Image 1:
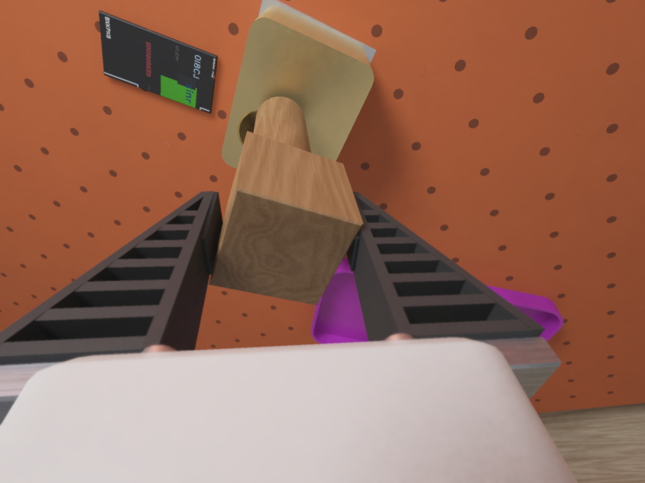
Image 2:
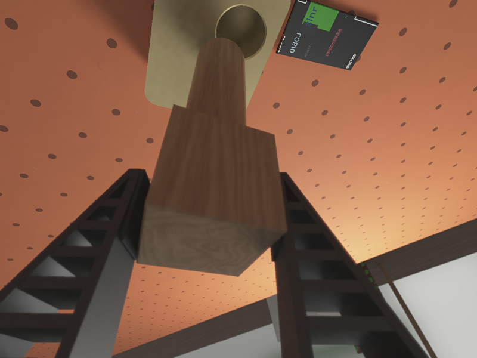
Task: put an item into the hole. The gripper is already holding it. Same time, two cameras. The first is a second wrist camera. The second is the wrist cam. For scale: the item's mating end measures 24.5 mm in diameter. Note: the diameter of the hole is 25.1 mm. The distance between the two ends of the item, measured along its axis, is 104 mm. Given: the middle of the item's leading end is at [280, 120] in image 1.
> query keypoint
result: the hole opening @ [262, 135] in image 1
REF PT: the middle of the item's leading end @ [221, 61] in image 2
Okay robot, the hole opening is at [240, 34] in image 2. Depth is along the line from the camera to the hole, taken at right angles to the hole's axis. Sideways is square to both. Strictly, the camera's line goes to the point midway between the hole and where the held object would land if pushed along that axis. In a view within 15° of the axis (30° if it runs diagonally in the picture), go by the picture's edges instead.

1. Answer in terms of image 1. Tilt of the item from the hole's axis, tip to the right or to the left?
left
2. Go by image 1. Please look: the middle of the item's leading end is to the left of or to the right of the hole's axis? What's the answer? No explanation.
right
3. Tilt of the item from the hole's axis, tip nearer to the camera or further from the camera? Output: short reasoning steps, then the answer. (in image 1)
If it were straight, the item would be seen about 23° from end-on
It's seen about 19° from end-on
Its rear end leans 23 - 19 = 4° nearer to the camera, so its tip points further from the camera
Answer: further
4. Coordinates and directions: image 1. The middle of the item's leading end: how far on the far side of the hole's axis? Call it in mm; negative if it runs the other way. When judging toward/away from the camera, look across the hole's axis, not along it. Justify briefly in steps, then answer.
Image 1: tip at [280, 120], hole at [262, 135]
Image 2: tip at [221, 61], hole at [240, 34]
Let g be the gap along the axis, d the offset away from image 1's camera, and s the offset to the right in image 1
s ≈ 6.6 mm
In image 1 it looks -9.9 mm out along the axis: 0.43 g + 0.9 d - 0.04 s = -9.9
In image 2 it looks 7.5 mm out along the axis: 0.33 g - 0.72 d - 0.62 s = 7.5
Solving: g = 5.8 mm, d = -13.5 mm
Answer: -13.5
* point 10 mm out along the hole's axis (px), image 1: [259, 143]
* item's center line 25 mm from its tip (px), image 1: [281, 140]
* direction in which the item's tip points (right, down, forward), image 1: [-0.10, -0.62, 0.78]
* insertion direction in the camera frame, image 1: [0.02, -0.66, 0.75]
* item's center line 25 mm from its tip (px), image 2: [218, 86]
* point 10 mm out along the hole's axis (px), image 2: [243, 41]
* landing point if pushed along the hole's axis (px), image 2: [220, 56]
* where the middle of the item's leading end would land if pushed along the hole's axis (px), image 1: [282, 116]
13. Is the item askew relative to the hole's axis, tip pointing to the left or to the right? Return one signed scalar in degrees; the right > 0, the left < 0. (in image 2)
7
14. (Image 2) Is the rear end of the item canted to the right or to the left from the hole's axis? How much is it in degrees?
7° left
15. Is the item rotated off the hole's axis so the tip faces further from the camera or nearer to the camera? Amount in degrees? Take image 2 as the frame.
1° nearer
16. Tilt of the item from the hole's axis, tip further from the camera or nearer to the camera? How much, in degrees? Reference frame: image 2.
1° nearer
